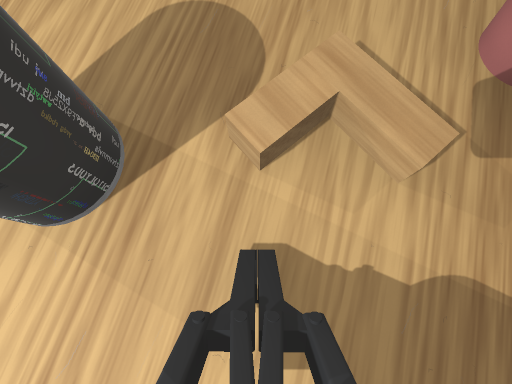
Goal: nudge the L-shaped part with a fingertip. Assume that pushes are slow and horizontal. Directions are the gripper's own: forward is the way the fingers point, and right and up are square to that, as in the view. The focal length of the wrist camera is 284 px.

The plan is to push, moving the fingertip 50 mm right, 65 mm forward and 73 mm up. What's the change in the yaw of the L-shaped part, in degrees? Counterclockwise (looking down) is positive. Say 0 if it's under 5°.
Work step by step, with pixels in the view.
The push goes from (257, 258) to (341, 91).
In the view, it goes mostly up.
The center of mass is at (334, 110). Projected to the push's height, it's at (331, 117).
The push's line passes through the center of mass.
Pushing up, through the center of mass, slides it with almost no turn.
Answer: 0
